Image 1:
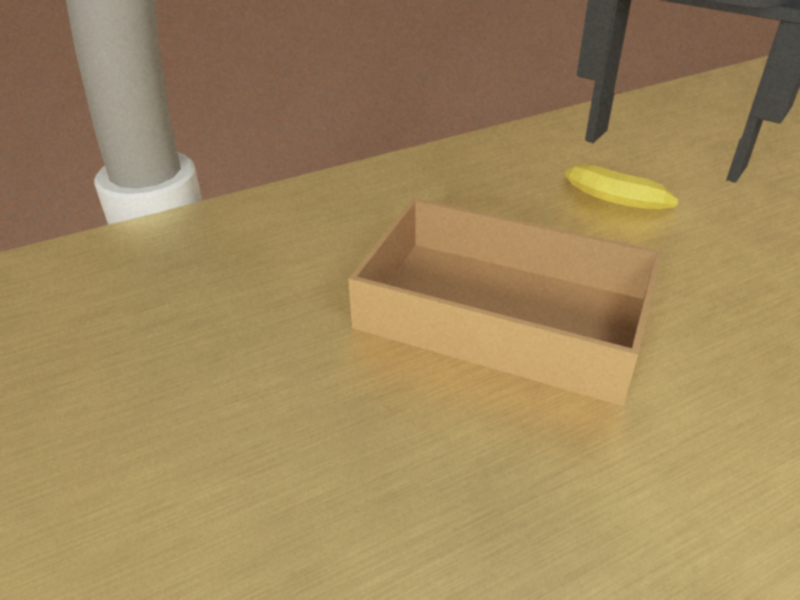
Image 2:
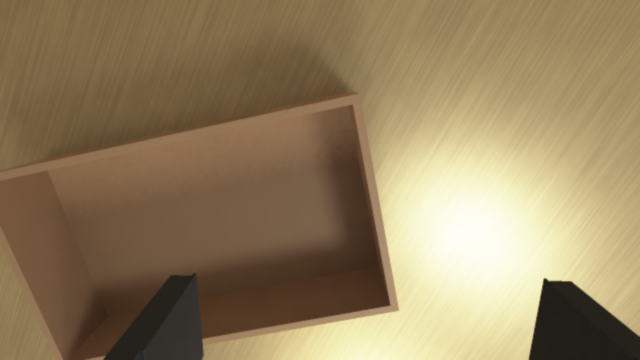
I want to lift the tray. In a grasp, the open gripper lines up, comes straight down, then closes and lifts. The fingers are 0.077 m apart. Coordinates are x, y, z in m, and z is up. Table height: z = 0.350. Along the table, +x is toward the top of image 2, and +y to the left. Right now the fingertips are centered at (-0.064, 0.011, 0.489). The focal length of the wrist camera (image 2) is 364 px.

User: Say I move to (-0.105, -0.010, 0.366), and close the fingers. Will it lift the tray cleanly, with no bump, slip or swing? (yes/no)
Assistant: yes
